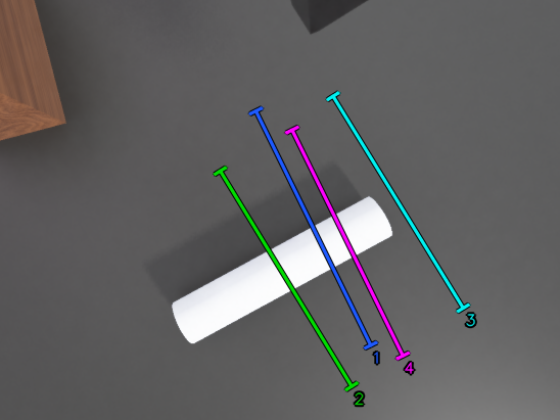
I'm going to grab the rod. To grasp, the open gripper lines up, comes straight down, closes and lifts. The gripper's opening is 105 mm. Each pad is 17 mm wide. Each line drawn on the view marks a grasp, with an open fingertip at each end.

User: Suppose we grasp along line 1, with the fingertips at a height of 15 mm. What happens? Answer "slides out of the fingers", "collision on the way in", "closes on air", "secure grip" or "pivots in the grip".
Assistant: slides out of the fingers
